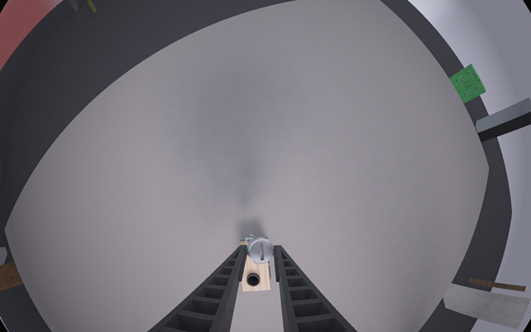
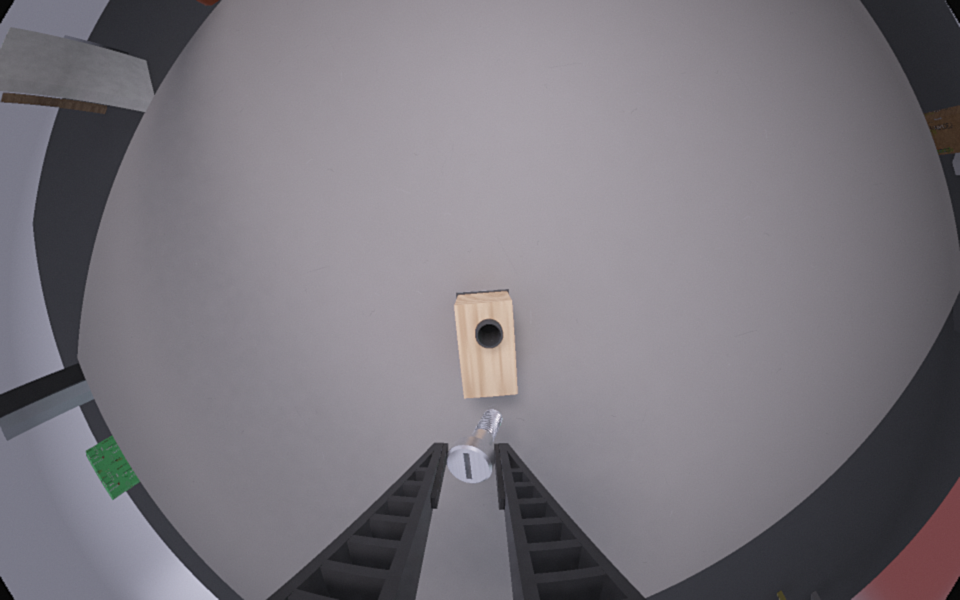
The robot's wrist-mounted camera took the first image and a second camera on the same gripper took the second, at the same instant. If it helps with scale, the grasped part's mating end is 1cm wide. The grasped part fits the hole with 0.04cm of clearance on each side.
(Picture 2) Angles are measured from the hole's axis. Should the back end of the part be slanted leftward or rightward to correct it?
It should be slanted rightward.
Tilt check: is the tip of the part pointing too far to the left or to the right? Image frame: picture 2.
right
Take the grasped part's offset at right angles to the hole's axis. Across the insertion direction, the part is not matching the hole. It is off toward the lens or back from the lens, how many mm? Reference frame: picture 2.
Back from the lens, 42.1 mm.
